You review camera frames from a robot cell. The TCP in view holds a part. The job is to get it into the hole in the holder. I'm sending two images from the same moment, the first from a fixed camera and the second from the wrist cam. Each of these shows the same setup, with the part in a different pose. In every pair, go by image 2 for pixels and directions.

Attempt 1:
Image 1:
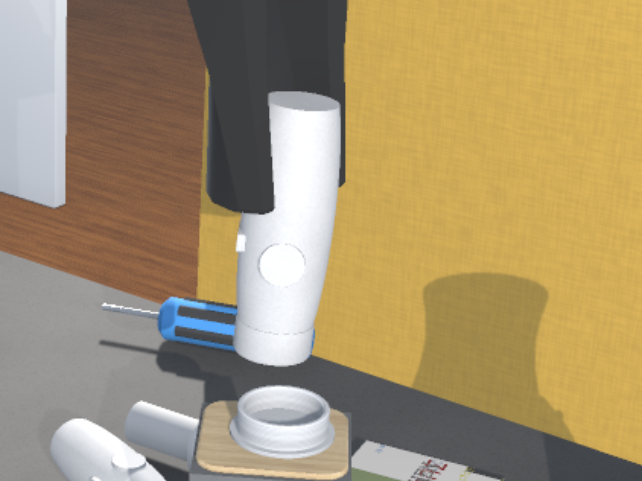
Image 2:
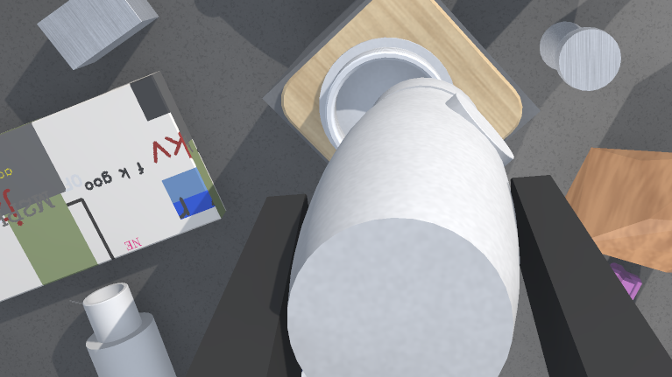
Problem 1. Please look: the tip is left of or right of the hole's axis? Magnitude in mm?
7 mm right
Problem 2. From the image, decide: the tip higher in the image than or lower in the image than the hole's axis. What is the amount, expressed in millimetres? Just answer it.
0 mm
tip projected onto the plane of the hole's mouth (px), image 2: [420, 112]

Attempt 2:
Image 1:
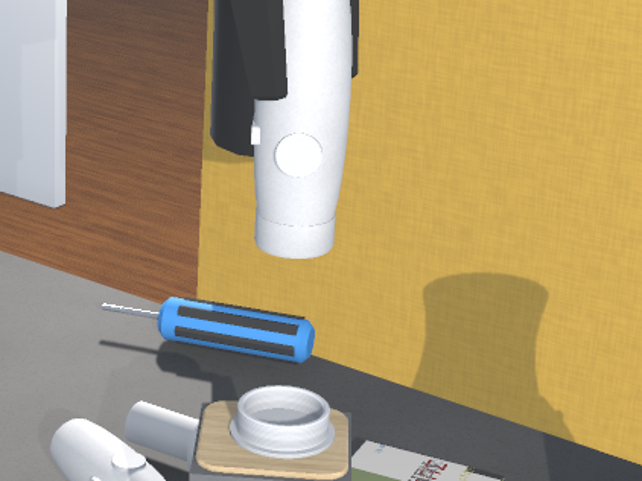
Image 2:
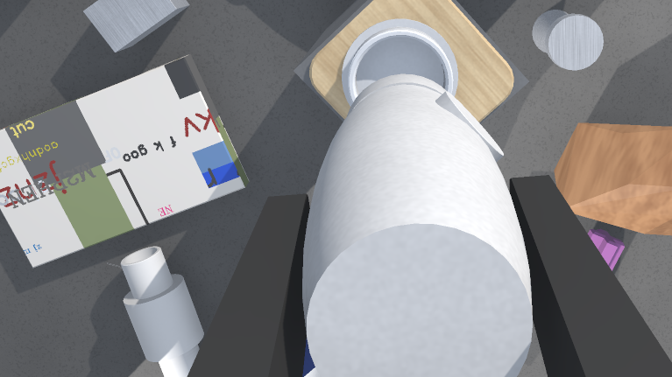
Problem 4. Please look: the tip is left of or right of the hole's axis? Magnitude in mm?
0 mm
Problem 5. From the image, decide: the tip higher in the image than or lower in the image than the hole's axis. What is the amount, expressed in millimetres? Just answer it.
0 mm
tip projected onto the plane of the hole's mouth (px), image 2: [400, 83]

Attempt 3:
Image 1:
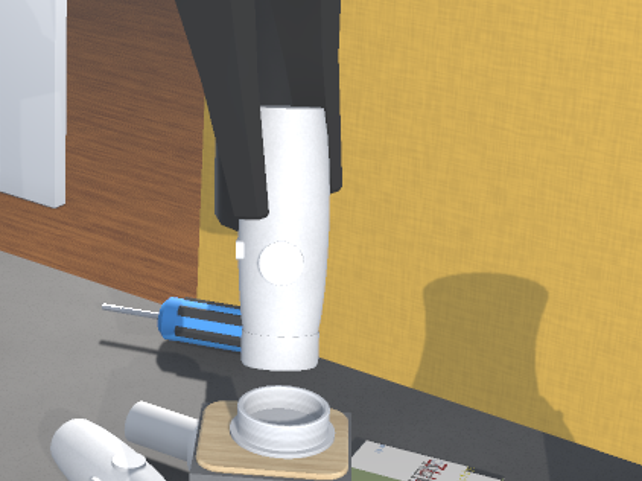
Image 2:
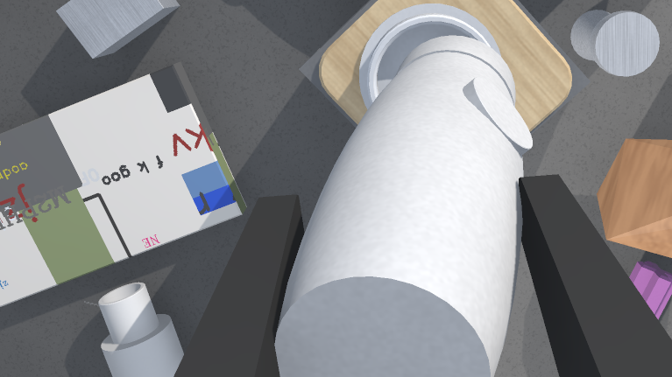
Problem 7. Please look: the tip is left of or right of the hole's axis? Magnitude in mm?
3 mm right
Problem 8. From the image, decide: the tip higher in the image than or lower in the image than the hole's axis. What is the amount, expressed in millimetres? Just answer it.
0 mm
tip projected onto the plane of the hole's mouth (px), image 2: [448, 81]
